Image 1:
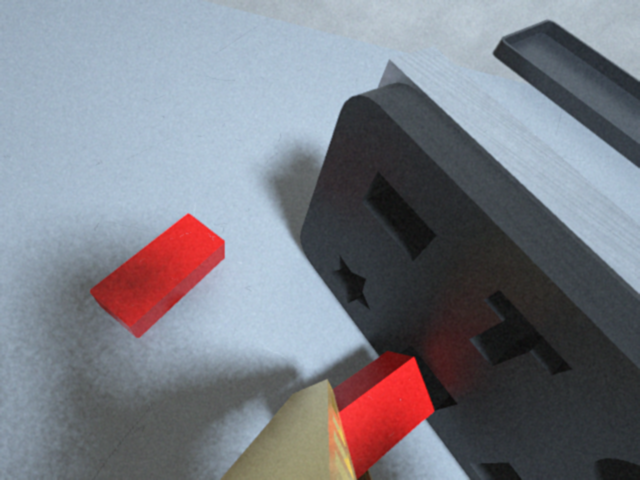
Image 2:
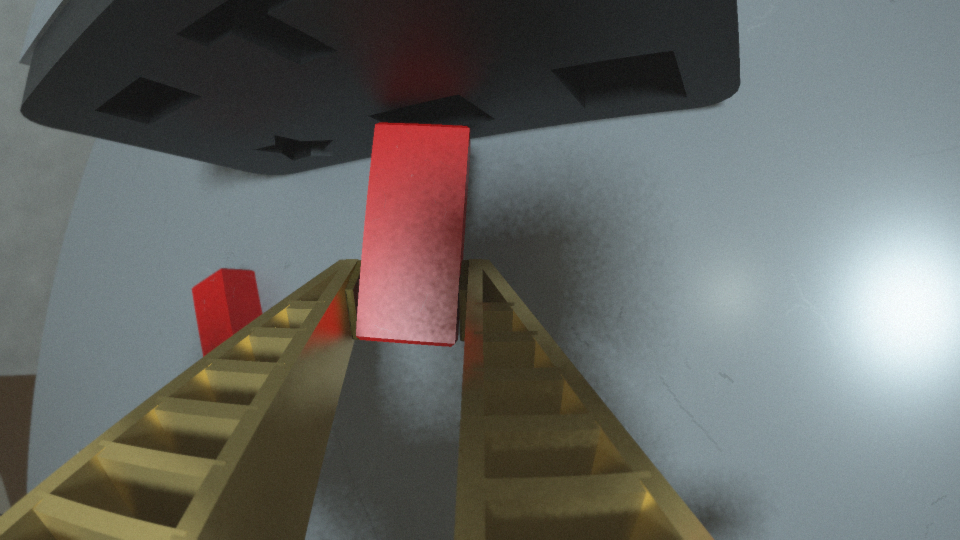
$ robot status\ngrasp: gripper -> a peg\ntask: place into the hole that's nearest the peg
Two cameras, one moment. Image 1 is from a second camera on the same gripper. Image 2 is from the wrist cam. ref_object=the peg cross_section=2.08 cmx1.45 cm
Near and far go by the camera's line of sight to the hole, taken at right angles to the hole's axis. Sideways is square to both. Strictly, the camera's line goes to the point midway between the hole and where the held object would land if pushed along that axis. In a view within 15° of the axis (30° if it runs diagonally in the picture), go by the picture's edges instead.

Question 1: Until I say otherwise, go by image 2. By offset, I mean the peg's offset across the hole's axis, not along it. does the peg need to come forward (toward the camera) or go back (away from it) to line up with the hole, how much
forward, 2.4 mm

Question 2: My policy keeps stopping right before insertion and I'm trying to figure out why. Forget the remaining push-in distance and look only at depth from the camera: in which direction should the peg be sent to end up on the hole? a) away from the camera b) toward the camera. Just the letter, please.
b

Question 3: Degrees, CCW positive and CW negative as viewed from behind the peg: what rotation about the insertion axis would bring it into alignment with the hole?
27°

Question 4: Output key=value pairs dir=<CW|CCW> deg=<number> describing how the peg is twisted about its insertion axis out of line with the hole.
dir=CW deg=27

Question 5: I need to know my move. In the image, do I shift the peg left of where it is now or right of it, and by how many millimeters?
Right of it, 1.5 mm

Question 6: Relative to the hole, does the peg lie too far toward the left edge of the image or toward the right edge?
It lies too far toward the left edge.

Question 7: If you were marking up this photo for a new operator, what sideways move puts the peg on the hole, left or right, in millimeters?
Right, 1.5 mm

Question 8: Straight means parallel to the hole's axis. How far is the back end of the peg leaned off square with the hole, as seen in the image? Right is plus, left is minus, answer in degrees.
-4°

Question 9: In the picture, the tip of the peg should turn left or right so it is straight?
left
